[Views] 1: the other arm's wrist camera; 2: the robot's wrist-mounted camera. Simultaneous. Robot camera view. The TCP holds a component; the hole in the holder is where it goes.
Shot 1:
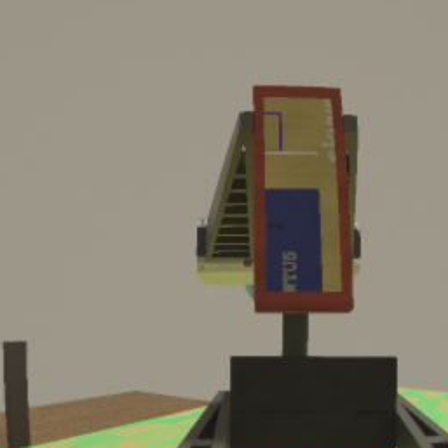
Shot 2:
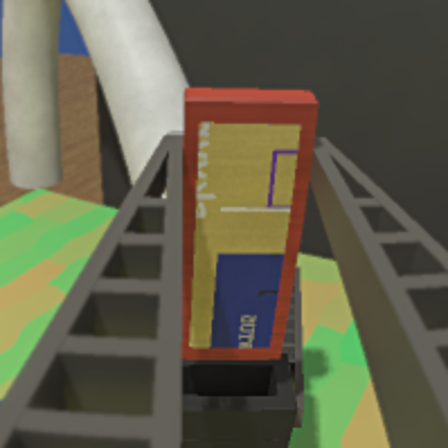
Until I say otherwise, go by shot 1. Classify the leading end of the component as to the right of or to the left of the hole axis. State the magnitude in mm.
2 mm left
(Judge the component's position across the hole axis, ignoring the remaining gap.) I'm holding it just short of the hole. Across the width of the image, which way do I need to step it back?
To the right.
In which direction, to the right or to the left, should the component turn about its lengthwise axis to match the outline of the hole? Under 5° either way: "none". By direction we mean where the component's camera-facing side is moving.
none
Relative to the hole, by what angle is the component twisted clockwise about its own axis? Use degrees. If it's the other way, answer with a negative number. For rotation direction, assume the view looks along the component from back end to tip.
0
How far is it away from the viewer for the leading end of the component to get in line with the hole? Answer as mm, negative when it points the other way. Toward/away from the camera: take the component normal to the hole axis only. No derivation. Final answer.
-1
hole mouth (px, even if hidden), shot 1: (310, 357)
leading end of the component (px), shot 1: (303, 312)
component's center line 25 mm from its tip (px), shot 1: (301, 221)
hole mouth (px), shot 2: (217, 380)
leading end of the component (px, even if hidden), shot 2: (227, 352)
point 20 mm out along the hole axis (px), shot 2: (222, 326)
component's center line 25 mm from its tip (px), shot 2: (235, 275)
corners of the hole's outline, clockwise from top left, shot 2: (160, 364), (273, 364), (277, 395), (158, 395)
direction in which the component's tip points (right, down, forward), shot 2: [-0.01, 0.93, 0.37]
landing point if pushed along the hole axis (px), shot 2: (224, 383)
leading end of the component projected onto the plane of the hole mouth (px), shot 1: (303, 357)
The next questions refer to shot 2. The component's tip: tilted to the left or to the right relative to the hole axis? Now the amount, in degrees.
0°
